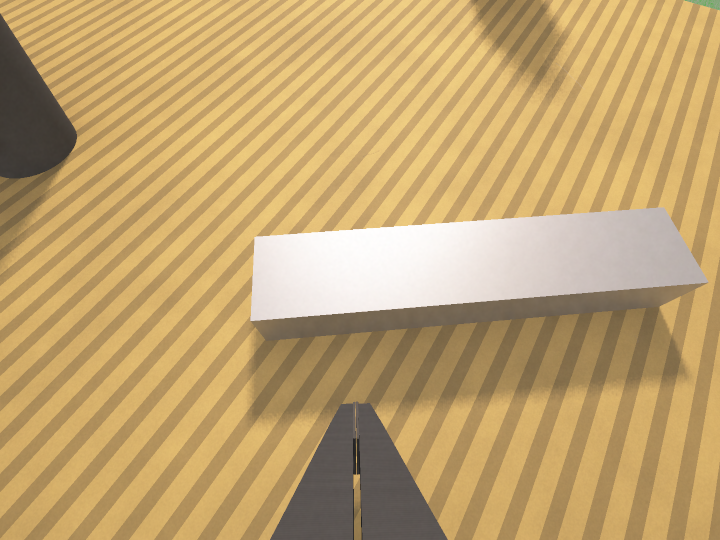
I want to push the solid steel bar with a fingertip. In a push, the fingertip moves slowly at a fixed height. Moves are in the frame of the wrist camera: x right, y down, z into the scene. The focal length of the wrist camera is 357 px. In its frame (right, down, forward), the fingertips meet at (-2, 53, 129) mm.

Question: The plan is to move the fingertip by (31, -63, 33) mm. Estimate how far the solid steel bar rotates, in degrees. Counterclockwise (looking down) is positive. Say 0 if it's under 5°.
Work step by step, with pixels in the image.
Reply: The push goes from (355, 417) to (426, 248).
In the image, it goes mostly up.
The center of mass is at (466, 273). Projected to the push's height, it's at (472, 264).
The push's line passes left of the center of mass.
Pushing up, left of the center of mass, turns it clockwise.
Answer: -19

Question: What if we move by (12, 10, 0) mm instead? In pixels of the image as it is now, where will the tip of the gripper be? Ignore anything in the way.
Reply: (389, 447)

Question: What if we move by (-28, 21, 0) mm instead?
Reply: (277, 475)

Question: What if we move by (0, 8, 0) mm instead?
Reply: (355, 440)

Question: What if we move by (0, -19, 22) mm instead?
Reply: (356, 352)
